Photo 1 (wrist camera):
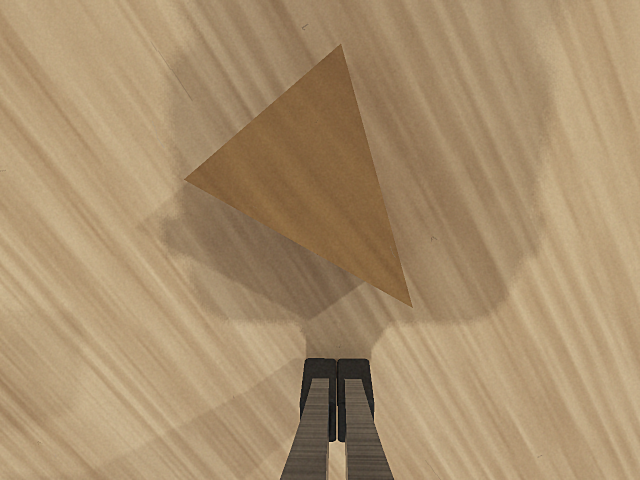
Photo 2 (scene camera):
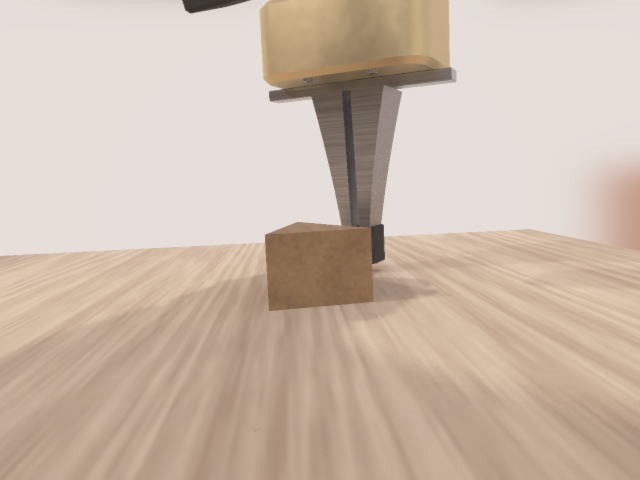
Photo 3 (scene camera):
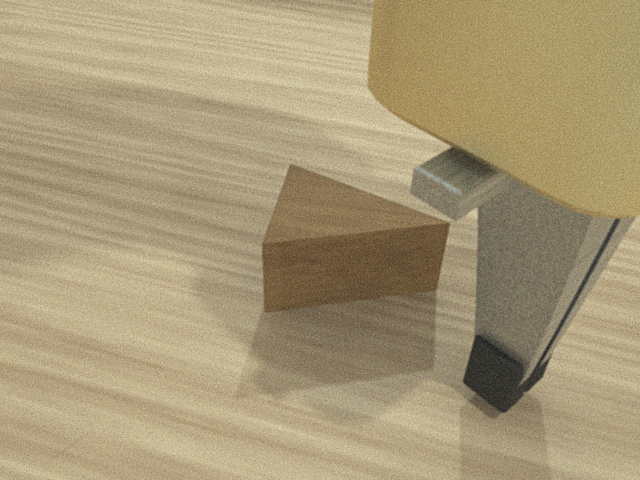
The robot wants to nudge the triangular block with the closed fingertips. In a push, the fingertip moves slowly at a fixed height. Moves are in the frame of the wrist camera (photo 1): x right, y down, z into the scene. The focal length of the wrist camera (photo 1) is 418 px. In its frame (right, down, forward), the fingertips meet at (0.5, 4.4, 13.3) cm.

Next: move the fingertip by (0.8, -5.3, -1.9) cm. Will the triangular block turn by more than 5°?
Yes.

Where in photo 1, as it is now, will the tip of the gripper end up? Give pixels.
(369, 205)
